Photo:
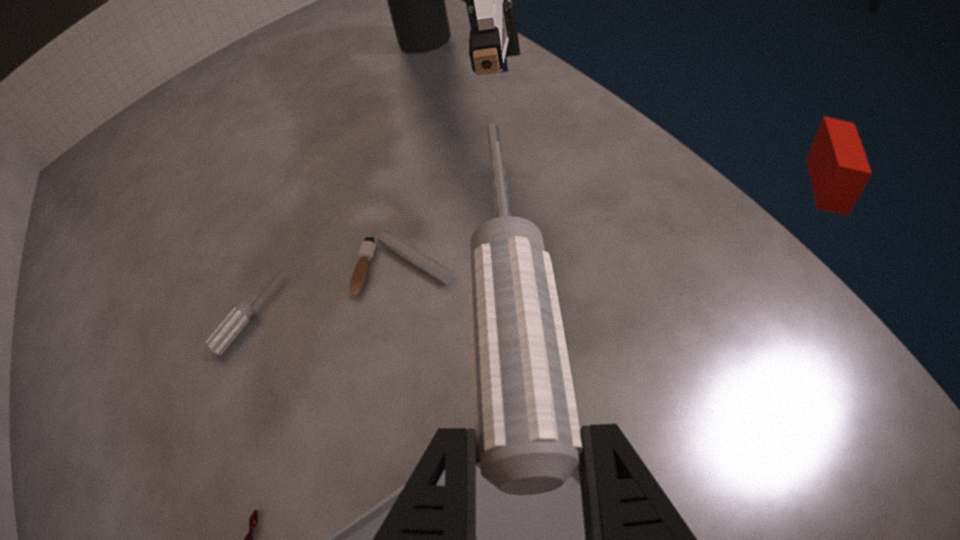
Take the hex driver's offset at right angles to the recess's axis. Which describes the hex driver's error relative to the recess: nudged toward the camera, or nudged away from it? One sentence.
It's nudged away from the camera.
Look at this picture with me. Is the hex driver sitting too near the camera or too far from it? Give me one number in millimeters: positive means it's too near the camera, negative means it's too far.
-7 mm
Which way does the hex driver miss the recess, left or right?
right
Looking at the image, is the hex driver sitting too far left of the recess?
No
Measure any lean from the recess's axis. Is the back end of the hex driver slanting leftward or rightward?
It slants rightward.
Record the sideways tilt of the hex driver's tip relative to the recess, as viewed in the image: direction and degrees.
Left, 2.1°
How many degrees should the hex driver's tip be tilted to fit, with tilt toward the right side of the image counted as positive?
2.1°
